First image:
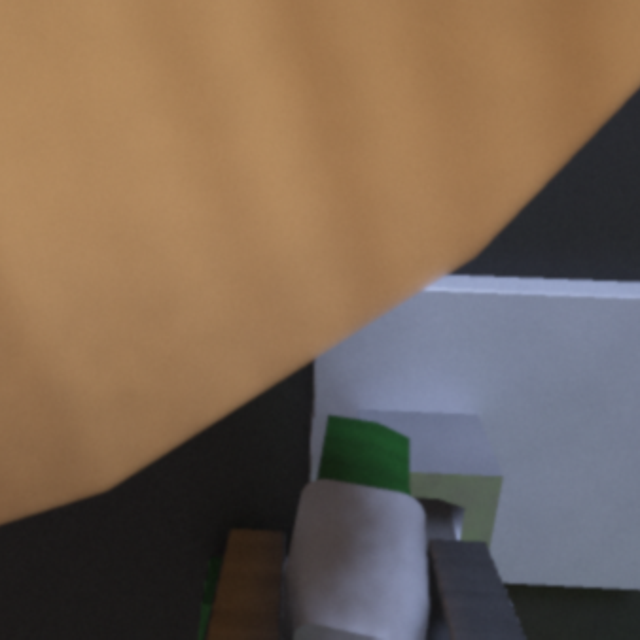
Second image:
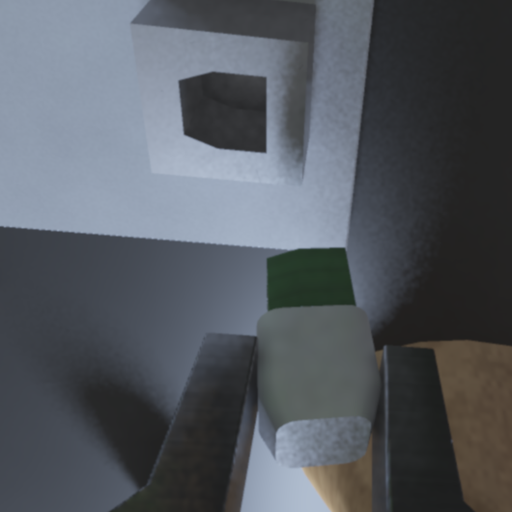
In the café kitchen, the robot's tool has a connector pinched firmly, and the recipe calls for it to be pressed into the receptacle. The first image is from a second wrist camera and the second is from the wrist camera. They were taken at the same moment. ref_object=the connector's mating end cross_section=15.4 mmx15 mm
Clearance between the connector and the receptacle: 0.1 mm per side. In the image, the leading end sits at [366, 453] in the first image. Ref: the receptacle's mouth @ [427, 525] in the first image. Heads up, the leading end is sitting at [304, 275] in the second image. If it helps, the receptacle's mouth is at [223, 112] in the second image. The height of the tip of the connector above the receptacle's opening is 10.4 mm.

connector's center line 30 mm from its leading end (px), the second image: [318, 404]
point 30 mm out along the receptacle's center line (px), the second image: [183, 214]
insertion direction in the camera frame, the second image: [-0.01, -0.63, 0.77]
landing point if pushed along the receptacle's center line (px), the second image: [309, 242]
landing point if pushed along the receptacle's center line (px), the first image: [360, 414]

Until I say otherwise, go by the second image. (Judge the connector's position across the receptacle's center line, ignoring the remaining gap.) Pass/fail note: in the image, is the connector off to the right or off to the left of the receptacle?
Off to the right

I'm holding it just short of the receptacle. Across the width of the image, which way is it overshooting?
To the right.

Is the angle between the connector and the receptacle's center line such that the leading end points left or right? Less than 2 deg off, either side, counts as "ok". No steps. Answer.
left

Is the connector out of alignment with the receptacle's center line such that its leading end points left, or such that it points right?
left

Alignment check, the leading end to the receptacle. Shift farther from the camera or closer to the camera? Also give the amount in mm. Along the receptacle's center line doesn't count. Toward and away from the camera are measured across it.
closer, 26 mm
